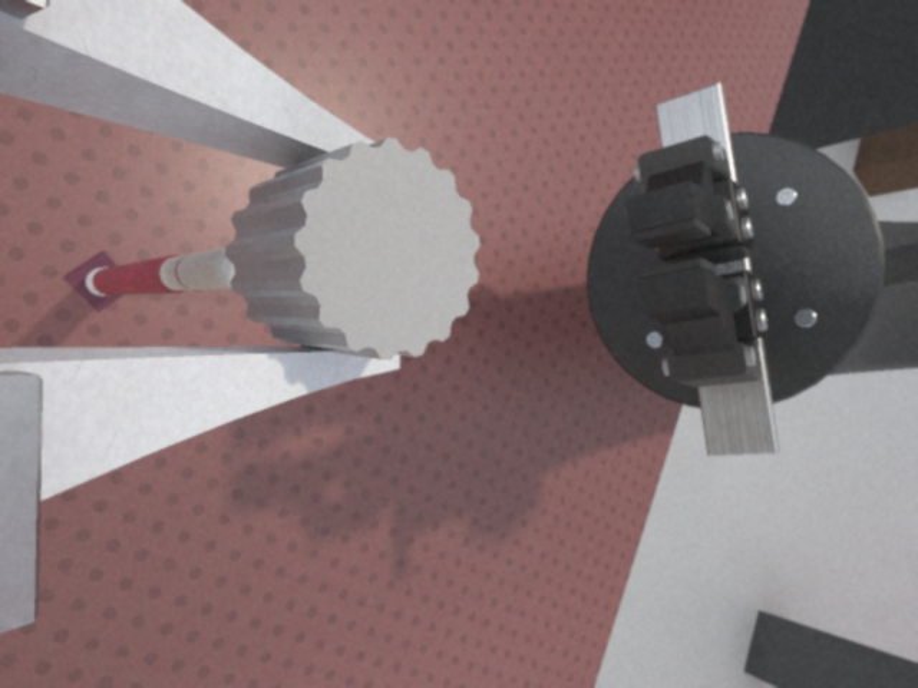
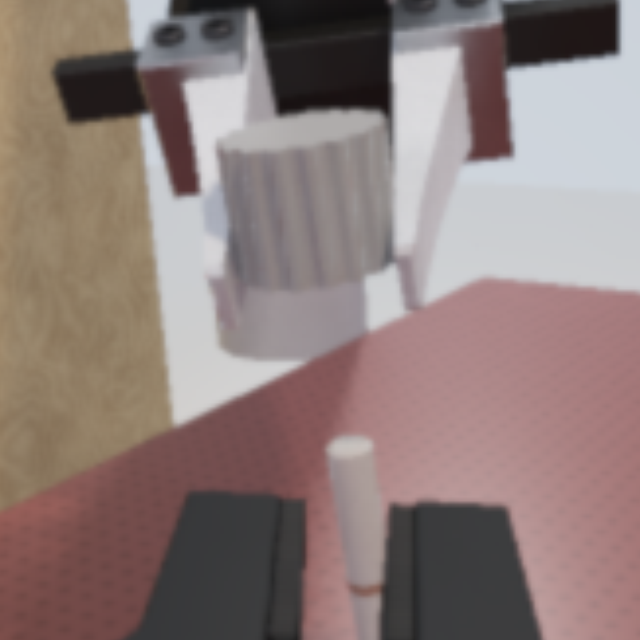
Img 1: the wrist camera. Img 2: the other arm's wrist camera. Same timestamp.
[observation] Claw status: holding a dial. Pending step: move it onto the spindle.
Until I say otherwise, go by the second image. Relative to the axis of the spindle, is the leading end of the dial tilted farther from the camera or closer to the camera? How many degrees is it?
0°
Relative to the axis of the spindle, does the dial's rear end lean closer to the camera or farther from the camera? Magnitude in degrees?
0°
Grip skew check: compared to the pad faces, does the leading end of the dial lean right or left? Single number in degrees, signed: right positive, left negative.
0
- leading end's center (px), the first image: (316, 259)
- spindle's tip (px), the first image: (238, 267)
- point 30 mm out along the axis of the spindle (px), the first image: (322, 257)
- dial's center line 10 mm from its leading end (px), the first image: (354, 255)
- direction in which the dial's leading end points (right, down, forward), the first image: [-0.63, -0.06, 0.77]
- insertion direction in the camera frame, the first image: [-0.63, -0.05, 0.77]
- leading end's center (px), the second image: (320, 264)
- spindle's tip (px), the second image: (348, 442)
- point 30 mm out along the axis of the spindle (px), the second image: (319, 250)
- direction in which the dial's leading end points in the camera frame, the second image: [0.14, 0.92, 0.38]
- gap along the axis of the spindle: 28.0 mm
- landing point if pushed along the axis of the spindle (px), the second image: (348, 442)
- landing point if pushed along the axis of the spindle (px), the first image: (238, 267)
